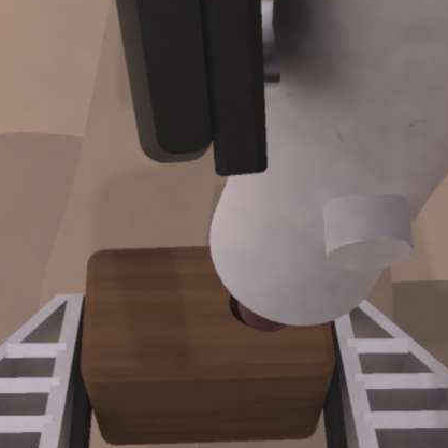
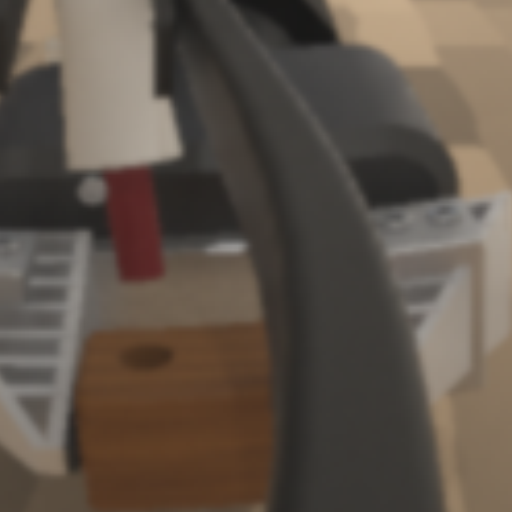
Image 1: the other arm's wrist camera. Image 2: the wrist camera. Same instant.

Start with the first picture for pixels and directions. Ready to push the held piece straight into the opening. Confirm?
Not yet. Swing the held piece's tail end 7° left and 14° farther from the camera, pivoting on its tip. Shift the held piece 1 mm left and 6 mm farther from the camera. Then guide it straight in.
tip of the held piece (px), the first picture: (266, 305)
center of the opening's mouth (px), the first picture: (258, 302)
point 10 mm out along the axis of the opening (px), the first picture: (262, 253)
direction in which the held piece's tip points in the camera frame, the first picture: [-0.06, 0.30, 0.95]
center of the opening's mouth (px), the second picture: (146, 356)
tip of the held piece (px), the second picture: (142, 278)
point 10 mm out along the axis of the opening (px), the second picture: (140, 294)
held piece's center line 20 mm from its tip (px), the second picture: (121, 141)
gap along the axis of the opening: 9 mm
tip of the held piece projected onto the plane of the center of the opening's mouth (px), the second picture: (147, 334)
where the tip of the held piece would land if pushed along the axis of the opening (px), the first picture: (261, 348)
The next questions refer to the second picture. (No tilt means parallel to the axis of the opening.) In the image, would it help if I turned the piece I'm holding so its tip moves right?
No
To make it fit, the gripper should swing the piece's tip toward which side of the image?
Left
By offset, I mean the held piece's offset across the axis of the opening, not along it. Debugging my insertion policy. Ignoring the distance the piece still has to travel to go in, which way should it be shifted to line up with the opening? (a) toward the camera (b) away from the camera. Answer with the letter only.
a
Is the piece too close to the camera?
No.
